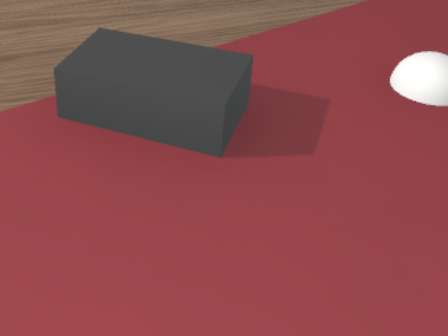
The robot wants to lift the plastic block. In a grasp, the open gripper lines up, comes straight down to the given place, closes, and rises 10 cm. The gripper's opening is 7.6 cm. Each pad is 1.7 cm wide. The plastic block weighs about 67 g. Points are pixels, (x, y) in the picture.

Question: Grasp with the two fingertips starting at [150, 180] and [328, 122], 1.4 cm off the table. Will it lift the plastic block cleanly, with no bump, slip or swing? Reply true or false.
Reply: false
